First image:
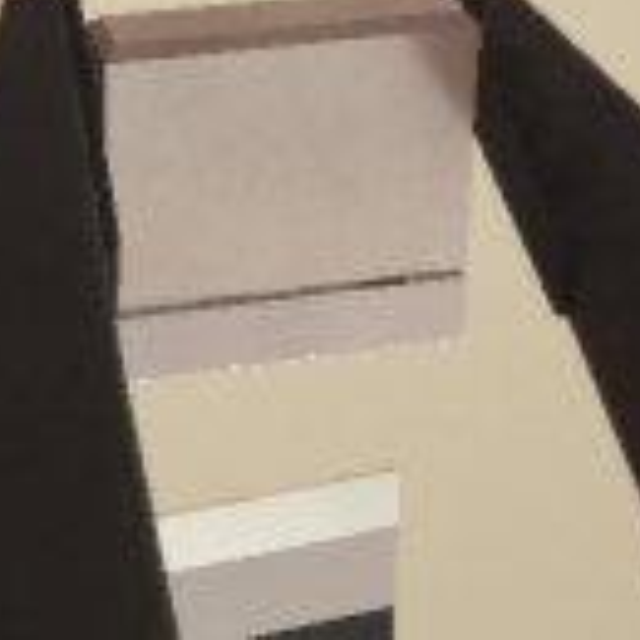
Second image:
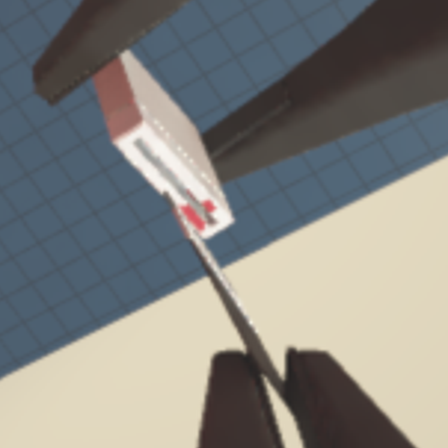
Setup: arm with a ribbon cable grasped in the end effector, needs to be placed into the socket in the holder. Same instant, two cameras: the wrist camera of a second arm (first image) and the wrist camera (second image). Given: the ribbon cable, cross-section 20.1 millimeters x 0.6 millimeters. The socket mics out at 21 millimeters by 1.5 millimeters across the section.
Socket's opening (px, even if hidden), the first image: (271, 340)
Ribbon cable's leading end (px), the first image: (265, 494)
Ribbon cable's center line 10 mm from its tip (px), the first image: (263, 631)
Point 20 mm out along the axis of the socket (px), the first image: (263, 593)
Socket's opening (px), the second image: (175, 184)
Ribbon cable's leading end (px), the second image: (197, 238)
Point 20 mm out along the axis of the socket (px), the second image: (213, 285)
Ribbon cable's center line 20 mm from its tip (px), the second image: (252, 341)
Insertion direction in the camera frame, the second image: [-0.15, -0.53, 0.83]
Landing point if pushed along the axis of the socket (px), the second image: (176, 182)
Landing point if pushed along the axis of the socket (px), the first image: (270, 343)
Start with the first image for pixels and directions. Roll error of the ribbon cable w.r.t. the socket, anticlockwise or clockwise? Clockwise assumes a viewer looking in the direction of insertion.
Clockwise
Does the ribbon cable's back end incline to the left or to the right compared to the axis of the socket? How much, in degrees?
Right, 1°
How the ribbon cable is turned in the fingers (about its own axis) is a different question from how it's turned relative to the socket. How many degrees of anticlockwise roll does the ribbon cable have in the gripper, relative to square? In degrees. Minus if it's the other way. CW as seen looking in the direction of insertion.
+30
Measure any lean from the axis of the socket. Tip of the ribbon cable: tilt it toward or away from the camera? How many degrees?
Toward, 6°
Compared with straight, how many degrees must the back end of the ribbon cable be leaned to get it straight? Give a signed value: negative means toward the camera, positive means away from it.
+6°
